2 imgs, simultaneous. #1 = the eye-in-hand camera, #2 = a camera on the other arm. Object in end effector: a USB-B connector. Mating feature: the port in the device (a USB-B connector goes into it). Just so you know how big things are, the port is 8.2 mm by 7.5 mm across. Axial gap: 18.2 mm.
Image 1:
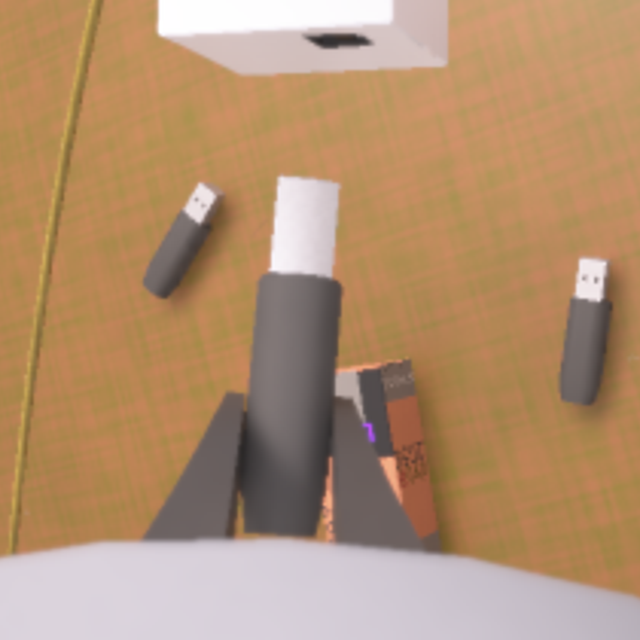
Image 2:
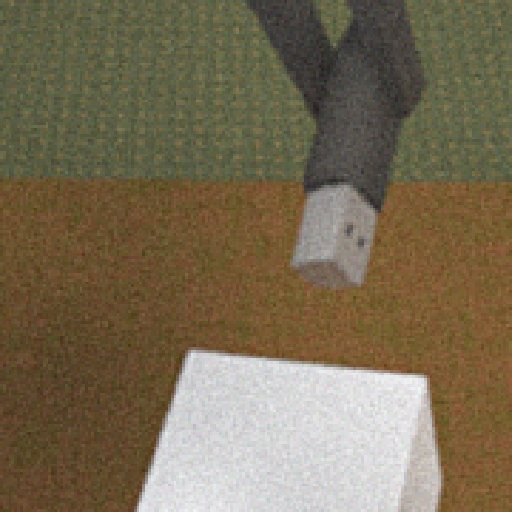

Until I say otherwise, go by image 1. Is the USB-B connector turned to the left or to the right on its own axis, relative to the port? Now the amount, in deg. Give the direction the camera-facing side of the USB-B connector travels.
right, 20°

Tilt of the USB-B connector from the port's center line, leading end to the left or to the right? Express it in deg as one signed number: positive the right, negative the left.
4

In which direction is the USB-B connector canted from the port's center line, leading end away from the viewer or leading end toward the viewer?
away

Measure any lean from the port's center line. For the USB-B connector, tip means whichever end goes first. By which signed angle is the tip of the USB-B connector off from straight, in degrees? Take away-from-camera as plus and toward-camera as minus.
+8°

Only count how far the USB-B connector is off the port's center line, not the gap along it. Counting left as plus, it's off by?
3.5 mm
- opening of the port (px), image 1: [340, 40]
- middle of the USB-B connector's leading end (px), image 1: [308, 185]
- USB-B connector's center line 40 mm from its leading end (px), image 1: [281, 514]
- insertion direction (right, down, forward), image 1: [0.01, -0.97, 0.25]
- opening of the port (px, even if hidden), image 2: [269, 391]
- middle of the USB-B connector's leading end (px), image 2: [323, 275]
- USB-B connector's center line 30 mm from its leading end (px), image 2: [366, 95]
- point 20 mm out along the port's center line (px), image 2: [304, 268]
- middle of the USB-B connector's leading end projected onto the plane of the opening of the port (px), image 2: [293, 389]
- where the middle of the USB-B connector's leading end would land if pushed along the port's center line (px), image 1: [311, 40]

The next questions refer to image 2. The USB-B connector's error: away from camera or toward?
Toward the camera.
